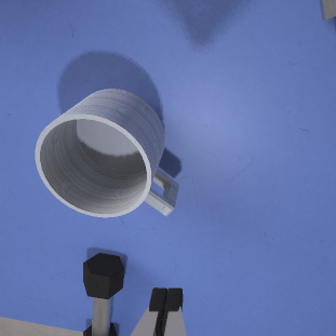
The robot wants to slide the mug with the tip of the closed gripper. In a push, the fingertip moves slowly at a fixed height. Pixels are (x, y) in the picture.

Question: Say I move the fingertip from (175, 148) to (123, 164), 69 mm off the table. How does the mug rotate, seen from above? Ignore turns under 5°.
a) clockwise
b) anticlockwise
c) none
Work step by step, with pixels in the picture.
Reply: In the picture, it goes mostly left.
The center of mass is at (116, 152). Projected to the push's height, it's at (104, 170).
The push's line passes through the center of mass.
Pushing left, through the center of mass, slides it with almost no turn.
Answer: c
